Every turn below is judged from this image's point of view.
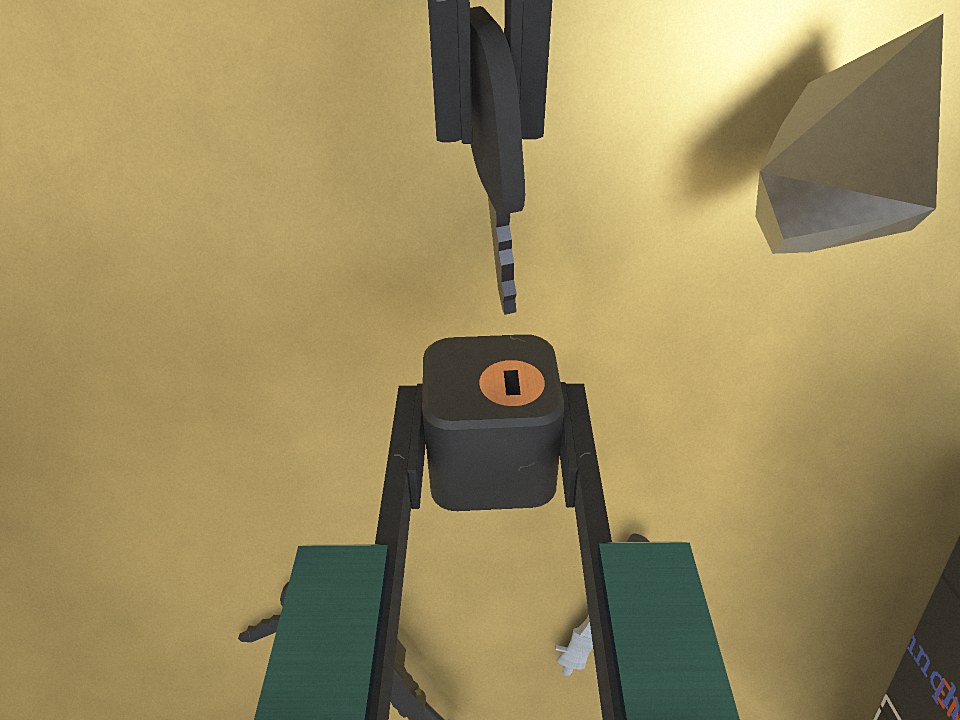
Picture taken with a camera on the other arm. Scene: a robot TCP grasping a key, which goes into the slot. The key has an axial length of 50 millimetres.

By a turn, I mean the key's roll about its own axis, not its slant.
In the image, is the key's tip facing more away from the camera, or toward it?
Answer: Away
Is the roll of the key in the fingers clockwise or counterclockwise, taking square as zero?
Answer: Counterclockwise
